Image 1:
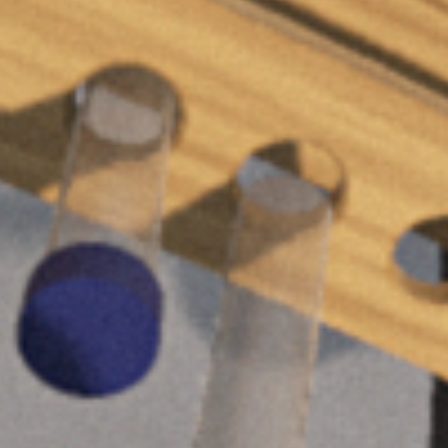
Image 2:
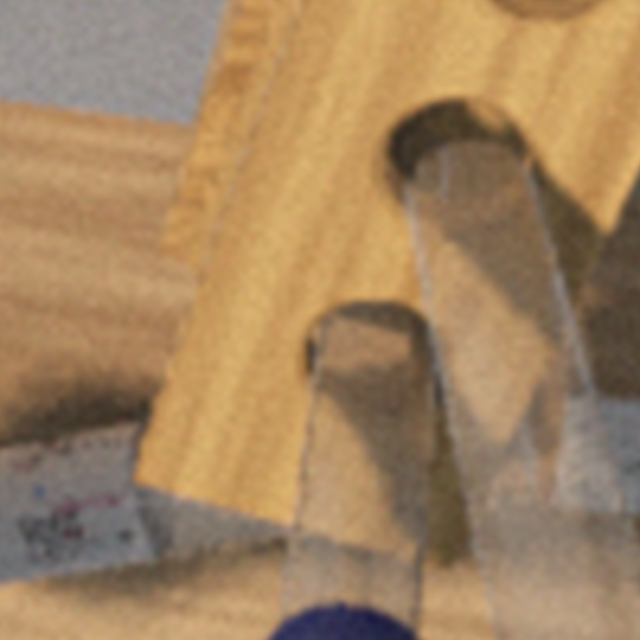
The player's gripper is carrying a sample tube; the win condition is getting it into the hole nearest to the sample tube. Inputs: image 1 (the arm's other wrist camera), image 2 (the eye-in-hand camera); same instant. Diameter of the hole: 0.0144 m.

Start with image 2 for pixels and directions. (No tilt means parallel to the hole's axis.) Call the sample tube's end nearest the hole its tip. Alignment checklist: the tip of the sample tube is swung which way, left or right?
left
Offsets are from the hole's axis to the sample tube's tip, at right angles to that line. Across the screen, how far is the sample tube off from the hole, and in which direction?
1.3 mm to the right
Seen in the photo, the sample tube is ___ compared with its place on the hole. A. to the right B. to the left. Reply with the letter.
A
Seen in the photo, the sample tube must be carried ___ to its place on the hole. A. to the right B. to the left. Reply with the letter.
B
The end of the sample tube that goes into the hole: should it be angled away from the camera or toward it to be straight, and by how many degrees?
Away from the camera, 4°
